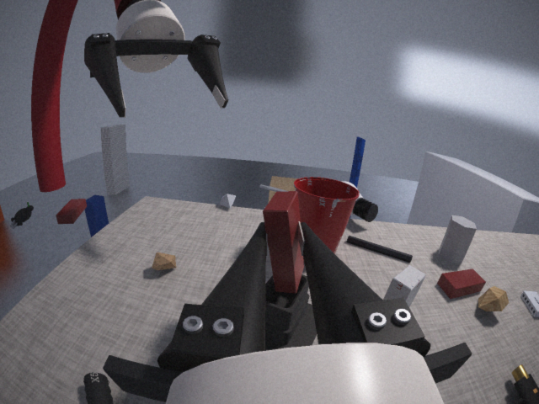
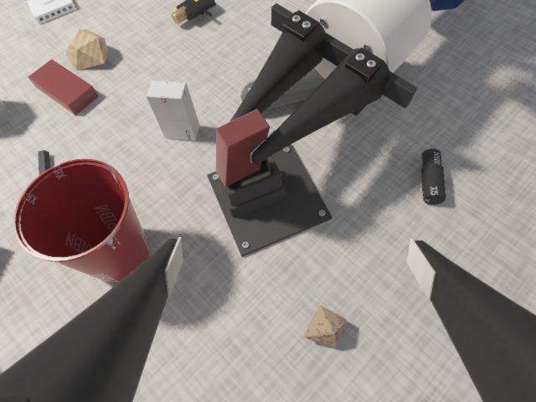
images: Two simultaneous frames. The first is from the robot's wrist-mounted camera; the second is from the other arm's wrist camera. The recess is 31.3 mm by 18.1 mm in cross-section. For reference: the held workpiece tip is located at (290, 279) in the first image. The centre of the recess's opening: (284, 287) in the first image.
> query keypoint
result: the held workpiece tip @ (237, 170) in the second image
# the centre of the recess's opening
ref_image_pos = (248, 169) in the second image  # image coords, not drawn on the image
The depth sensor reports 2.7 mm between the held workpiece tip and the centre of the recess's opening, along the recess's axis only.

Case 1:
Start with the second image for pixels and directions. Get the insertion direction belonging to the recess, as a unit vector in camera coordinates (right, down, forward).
[0.05, 0.47, 0.88]

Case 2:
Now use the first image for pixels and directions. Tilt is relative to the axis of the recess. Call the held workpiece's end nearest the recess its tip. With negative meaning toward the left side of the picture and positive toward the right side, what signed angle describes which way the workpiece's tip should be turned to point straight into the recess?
-12°

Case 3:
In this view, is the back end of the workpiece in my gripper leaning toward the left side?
Yes

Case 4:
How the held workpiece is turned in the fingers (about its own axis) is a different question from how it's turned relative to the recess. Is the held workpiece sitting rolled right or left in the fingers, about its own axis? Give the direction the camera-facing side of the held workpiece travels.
left

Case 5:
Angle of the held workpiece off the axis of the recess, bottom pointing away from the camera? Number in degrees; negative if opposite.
+3

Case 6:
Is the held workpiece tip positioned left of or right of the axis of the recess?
right

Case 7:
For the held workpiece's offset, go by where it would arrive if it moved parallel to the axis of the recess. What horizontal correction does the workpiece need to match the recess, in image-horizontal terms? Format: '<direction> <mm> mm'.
left 3 mm

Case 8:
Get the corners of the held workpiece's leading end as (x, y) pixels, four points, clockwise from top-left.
(286, 266), (303, 267), (295, 293), (276, 291)

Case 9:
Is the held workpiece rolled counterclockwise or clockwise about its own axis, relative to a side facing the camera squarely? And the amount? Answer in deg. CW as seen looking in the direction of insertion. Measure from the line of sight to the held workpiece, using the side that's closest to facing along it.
clockwise, 17°

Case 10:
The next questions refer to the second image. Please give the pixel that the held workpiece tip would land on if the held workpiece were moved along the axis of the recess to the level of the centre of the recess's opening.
(238, 172)

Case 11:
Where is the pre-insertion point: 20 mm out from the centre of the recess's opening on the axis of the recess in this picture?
(245, 152)

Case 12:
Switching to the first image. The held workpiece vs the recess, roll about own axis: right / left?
right

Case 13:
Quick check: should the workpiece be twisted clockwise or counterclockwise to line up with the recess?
clockwise

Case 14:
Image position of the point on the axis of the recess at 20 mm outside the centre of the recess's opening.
(288, 262)

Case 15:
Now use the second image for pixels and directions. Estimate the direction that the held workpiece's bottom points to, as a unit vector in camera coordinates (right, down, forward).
[-0.12, 0.34, 0.93]

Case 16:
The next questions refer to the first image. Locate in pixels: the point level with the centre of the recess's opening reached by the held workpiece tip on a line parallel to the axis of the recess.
(290, 282)

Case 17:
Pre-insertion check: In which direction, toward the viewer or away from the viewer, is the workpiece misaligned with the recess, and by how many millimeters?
Away from the viewer, 6 mm

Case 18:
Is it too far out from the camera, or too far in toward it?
Too far out from the camera, 6 mm.

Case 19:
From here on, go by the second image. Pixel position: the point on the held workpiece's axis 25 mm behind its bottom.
(240, 153)

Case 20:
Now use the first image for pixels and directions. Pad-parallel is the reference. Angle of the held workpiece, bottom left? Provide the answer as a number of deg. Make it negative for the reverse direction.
-8

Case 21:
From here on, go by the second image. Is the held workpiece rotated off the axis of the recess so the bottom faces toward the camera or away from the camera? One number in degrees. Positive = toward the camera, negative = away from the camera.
-9

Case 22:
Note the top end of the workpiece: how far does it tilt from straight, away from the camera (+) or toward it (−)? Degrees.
-9°

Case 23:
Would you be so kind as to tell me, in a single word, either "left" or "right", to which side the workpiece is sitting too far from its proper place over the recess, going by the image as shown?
left
